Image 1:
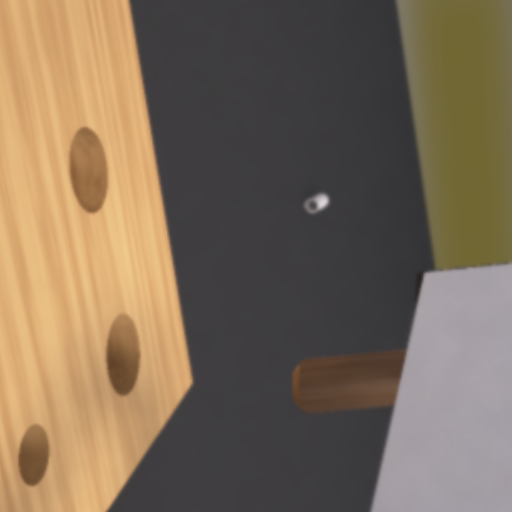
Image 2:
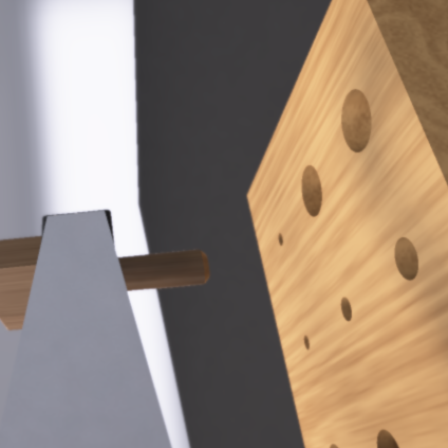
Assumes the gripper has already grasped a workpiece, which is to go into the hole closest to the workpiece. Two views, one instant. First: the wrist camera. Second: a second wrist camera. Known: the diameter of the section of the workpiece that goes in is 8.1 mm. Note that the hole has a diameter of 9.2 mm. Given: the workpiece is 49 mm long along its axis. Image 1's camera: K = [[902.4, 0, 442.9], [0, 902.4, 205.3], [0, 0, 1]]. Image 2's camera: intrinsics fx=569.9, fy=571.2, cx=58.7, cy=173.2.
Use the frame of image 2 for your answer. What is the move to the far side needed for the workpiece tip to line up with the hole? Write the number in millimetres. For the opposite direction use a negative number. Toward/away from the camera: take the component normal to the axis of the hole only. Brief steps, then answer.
Image 2: tip at (207, 266), hole at (406, 258)
Image 1: tip at (297, 387), hole at (34, 455)
Let g be the gap along the axis, d the offset away from image 2's camera, and s the offset downward in image 2
s ≈ -1.1 mm
In image 2 it looks 39.8 mm out along the axis: 0.89 g + 0.46 d = 39.8
In image 1 it looks -7.9 mm across the axis (down is positive): -0.99 d + 0.16 s = -7.9
Solving: g = 40.7 mm, d = 7.8 mm
Answer: -7.8
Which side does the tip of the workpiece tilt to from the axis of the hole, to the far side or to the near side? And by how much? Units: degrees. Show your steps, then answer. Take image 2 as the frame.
If it were straight, the workpiece would be seen about 79° from end-on
It's seen about 81° from end-on
Its rear end leans 81 - 79 = 2° to the far side, so its tip points to the near side
Answer: near side, 2 degrees
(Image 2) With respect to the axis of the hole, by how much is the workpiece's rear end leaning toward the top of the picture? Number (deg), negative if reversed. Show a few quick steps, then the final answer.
Tip at (207, 266)
30 mm back along its center line: (78, 278)
If it were straight, that would be at (78, 274)
The difference has a component of 4.0 px toward the bottom of the picture
At about 4.32 px/mm, that's 4.0 / 4.32 = 0.9 mm
Its rear end leans asin(0.9 / 30) = 2° that way, so its tip points toward the top of the picture
Answer: -2
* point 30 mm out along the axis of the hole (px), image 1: (227, 444)
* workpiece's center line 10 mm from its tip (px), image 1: (361, 381)
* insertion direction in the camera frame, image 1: [-1.00, 0.07, 0.06]
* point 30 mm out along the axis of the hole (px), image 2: (264, 267)
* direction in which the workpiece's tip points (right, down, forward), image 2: [0.99, -0.11, -0.08]
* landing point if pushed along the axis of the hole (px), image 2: (386, 254)
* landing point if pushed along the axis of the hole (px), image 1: (36, 401)
